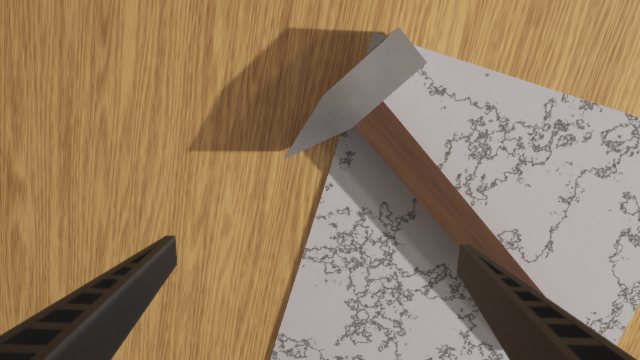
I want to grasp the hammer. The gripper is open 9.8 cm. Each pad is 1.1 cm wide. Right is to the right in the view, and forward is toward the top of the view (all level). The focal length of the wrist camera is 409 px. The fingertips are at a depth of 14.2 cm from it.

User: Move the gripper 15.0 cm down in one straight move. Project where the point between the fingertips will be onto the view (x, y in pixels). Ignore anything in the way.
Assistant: (320, 164)

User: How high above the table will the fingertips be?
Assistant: -0.1 cm

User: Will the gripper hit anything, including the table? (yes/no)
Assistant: yes

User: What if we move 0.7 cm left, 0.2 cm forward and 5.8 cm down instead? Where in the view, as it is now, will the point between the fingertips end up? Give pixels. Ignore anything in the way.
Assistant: (303, 200)

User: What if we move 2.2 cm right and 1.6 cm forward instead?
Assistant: (381, 211)
